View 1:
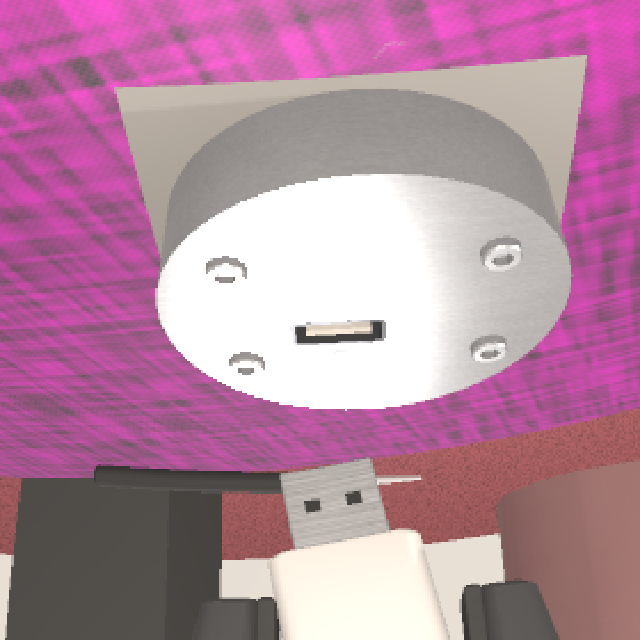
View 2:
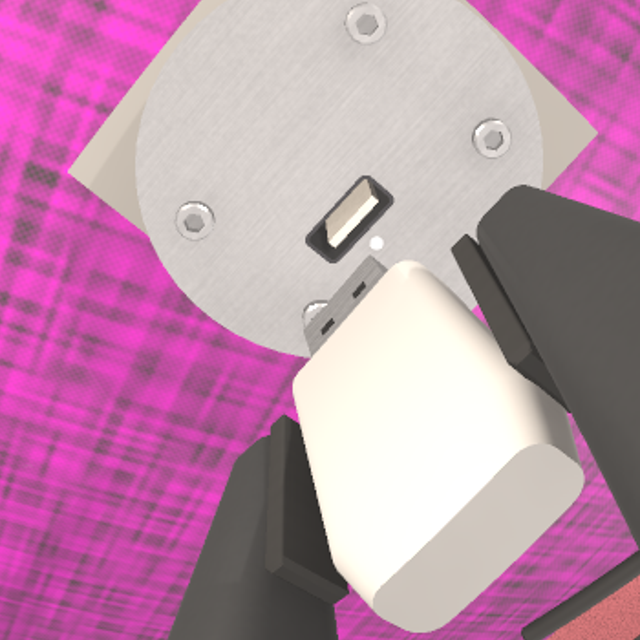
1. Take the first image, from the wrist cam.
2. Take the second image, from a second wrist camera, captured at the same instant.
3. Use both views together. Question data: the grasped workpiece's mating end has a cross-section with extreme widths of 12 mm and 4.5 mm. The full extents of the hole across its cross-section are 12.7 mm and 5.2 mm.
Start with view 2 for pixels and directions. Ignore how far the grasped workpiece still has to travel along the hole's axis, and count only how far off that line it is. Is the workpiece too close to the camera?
No.
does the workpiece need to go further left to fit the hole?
no
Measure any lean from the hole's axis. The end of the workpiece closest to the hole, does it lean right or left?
It leans left.
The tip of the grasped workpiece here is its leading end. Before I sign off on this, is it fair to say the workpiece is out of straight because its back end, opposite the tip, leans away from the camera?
No
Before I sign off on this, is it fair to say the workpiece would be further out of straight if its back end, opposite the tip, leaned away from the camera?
No
